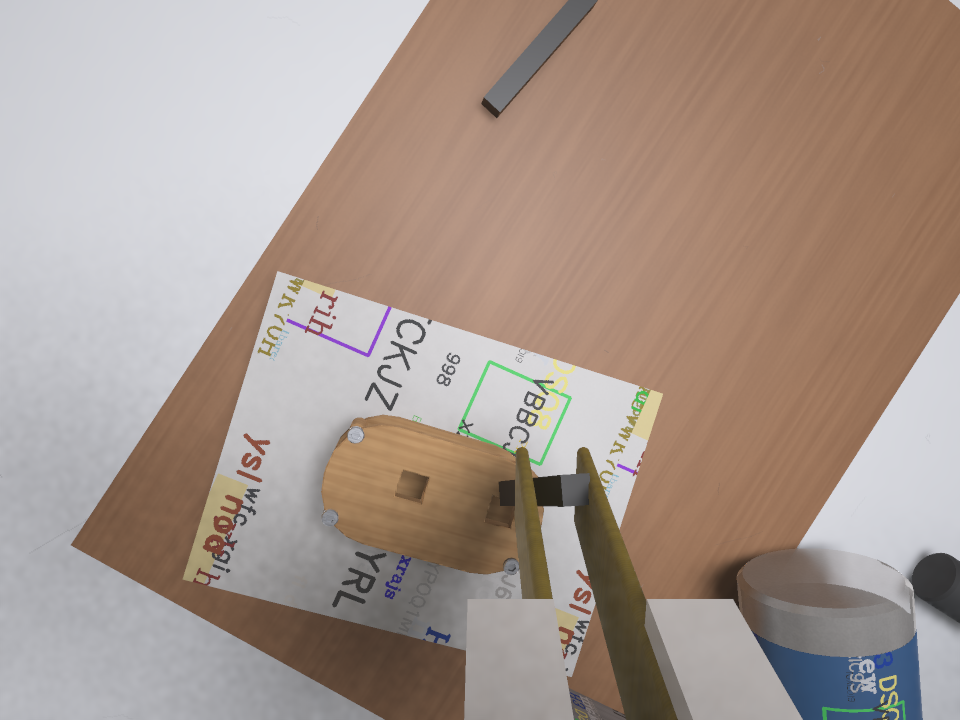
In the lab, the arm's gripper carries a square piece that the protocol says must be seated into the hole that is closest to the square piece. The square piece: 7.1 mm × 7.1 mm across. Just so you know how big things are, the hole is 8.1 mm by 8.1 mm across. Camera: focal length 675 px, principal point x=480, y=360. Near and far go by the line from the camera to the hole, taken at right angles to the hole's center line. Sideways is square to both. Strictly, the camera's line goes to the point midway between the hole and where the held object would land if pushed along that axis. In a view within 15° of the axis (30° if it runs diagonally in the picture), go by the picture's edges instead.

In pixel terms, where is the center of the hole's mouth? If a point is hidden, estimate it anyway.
x=501, y=512

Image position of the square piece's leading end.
x=510, y=492

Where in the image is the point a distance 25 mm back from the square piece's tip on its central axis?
x=539, y=491

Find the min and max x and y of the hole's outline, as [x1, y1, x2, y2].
[484, 495, 518, 528]

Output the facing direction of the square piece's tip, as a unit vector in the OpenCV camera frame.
[-0.25, 0.20, 0.95]

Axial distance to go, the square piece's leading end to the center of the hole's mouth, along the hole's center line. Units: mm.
1.6 mm

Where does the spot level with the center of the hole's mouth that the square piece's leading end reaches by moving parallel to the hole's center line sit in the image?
x=509, y=491

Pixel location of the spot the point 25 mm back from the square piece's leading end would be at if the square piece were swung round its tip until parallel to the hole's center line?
x=526, y=517

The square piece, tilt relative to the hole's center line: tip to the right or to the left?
left

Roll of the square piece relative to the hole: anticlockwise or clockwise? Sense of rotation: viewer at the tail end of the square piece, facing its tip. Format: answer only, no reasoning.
anticlockwise

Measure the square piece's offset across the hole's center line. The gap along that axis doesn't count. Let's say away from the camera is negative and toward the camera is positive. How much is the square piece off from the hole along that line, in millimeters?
+4.2 mm

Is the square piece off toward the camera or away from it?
toward

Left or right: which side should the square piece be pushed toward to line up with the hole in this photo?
left

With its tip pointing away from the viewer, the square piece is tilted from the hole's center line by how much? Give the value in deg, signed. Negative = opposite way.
+9

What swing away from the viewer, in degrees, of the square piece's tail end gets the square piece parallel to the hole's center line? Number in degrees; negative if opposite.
+9
